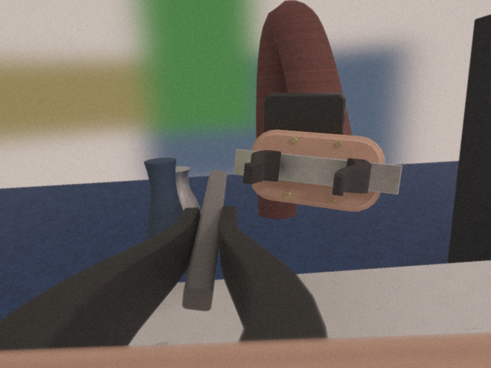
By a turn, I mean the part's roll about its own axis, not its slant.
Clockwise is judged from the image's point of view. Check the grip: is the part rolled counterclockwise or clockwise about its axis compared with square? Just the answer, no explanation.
clockwise

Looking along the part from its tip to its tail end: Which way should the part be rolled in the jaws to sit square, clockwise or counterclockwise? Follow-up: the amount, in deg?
clockwise, 12°
